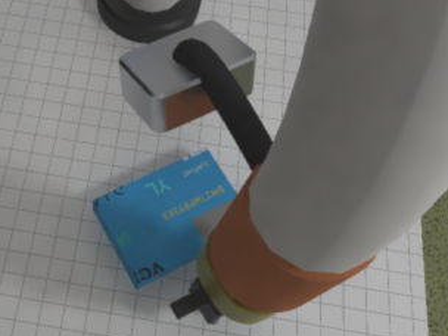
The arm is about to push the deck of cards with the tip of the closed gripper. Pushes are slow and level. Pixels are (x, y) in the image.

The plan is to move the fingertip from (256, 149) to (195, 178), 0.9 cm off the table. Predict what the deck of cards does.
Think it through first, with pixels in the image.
In the image, it goes mostly left.
The center of mass is at (172, 216).
The push's line passes above the center of mass.
Pushing left, above the center of mass, turns it counterclockwise.
Answer: It slides, and turns counterclockwise by about 5° (seen from above).
